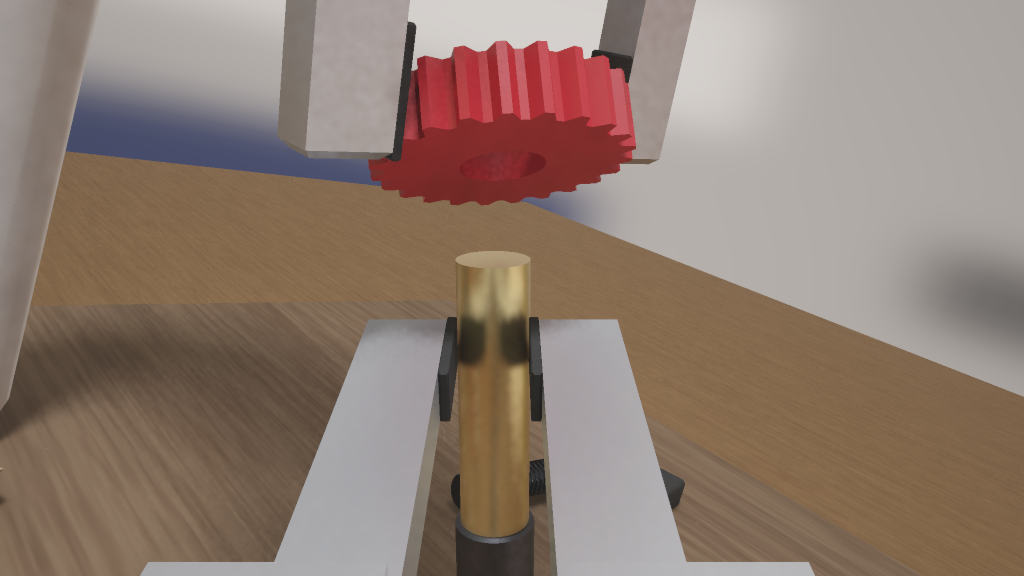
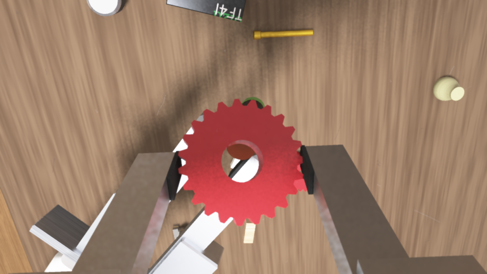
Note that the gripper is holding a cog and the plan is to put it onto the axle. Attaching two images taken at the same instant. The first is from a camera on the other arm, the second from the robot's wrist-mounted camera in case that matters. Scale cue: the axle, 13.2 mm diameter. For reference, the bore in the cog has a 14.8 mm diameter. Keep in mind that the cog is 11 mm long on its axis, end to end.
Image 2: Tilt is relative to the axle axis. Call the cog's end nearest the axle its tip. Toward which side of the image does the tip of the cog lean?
Left
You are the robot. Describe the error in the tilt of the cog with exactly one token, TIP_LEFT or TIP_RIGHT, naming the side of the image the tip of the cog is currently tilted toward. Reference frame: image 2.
TIP_LEFT
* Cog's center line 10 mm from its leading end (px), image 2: (242, 161)
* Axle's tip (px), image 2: (241, 145)
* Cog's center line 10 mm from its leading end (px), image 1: (497, 110)
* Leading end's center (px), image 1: (503, 166)
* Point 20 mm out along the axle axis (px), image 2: (236, 160)
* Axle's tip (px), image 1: (493, 259)
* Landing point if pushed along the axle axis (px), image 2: (243, 150)
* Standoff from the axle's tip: 16.3 mm
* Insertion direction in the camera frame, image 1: [0.00, 0.96, 0.27]
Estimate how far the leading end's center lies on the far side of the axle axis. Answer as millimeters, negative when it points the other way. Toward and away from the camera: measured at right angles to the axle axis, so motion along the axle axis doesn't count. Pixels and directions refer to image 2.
+1.8
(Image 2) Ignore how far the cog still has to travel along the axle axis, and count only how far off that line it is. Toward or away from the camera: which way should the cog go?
Toward the camera
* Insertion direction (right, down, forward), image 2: [0.09, -0.27, 0.96]
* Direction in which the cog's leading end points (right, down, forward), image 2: [-0.11, 0.14, 0.98]
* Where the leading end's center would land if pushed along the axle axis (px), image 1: (503, 260)
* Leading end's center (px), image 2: (239, 162)
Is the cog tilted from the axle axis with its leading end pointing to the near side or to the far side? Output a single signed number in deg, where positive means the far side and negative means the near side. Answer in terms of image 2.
+26
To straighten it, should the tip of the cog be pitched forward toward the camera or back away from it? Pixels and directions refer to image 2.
The tip should be pitched forward toward the camera.
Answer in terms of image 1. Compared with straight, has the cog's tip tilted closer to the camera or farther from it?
Closer to the camera.
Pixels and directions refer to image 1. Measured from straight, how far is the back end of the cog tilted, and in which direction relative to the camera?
26°, away from the camera
